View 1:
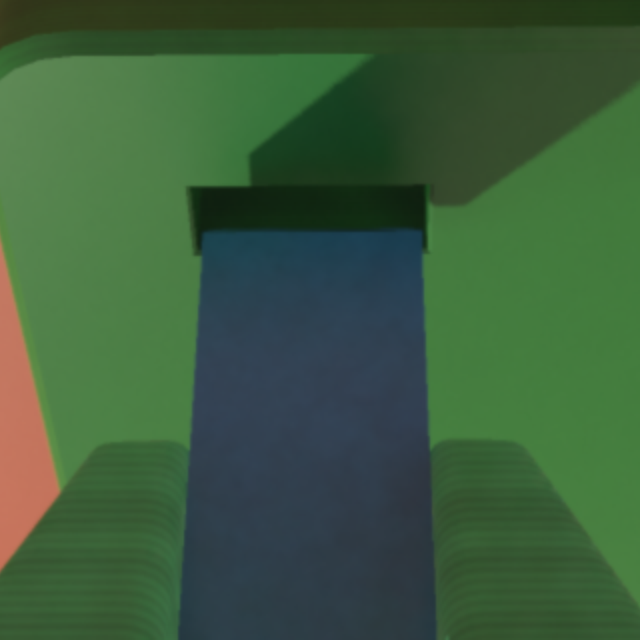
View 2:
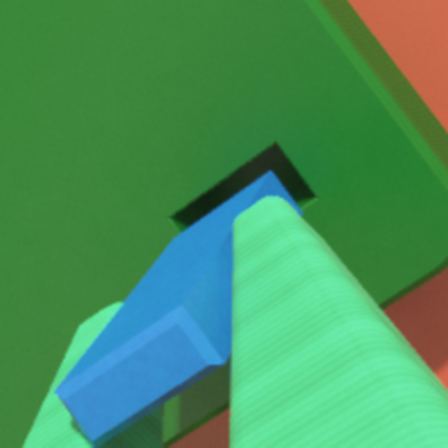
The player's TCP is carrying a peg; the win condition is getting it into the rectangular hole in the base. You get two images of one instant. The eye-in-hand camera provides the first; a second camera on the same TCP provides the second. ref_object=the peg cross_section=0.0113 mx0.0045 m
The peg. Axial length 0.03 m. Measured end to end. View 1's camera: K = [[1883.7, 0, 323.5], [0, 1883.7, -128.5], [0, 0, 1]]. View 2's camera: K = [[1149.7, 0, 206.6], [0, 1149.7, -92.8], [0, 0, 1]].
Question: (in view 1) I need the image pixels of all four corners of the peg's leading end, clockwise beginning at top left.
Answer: [217, 229], [408, 228], [407, 264], [220, 265]
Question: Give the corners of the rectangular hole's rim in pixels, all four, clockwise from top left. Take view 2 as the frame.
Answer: [169, 218], [275, 143], [315, 198], [208, 271]
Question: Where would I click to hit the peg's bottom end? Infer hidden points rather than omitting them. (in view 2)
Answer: [239, 223]
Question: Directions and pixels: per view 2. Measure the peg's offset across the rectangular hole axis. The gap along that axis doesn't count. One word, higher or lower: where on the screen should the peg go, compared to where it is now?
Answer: higher
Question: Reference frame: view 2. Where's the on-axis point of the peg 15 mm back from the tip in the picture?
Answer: [194, 291]
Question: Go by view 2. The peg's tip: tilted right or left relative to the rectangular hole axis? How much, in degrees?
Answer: 0°
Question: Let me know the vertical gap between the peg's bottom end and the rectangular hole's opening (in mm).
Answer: 2.1
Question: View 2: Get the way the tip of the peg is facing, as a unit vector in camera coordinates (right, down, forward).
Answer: [0.25, -0.08, 0.96]
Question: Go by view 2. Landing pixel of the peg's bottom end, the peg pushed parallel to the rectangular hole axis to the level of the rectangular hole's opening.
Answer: [244, 215]
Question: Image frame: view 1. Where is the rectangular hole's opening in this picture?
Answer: [310, 220]
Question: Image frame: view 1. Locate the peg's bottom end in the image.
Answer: [313, 247]
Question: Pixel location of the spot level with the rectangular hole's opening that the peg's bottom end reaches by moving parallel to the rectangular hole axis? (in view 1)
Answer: [313, 213]
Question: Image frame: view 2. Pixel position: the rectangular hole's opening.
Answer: [241, 208]
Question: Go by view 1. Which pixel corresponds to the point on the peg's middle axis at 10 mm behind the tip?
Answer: [311, 418]
